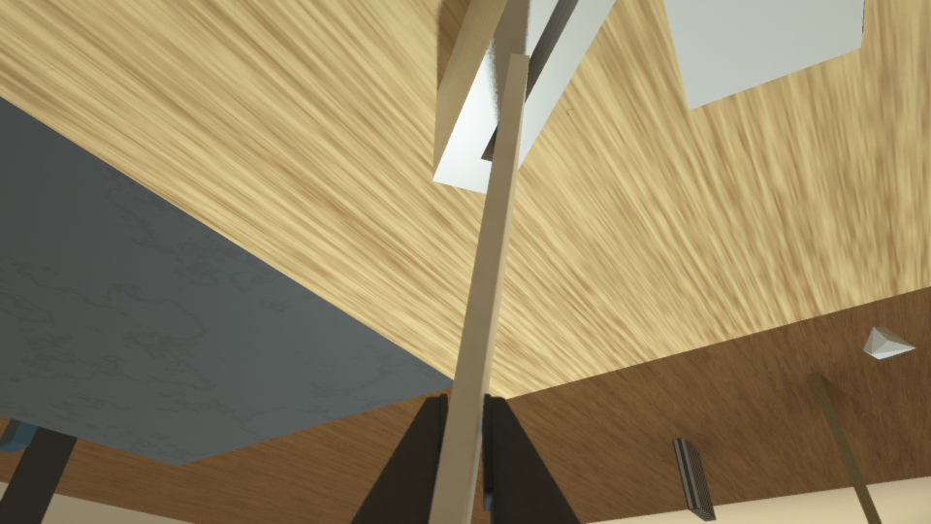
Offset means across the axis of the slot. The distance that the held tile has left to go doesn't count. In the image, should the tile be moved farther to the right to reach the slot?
Yes
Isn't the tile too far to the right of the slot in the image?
No
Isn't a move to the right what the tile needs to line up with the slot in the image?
Yes
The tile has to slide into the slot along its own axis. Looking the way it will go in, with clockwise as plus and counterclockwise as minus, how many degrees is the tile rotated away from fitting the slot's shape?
-19°
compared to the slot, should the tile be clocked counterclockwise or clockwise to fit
clockwise
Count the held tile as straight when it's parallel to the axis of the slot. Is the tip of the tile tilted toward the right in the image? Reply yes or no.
yes
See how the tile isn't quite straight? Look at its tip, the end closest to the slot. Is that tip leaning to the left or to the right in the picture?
Right
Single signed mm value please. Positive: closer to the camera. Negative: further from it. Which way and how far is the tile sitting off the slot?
-7
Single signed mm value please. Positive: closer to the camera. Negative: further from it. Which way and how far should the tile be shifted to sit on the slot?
7
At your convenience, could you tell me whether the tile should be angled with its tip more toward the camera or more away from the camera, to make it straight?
Away
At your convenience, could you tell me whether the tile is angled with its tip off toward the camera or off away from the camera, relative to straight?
Toward
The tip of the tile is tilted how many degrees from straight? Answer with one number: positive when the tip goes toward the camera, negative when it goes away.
+2°
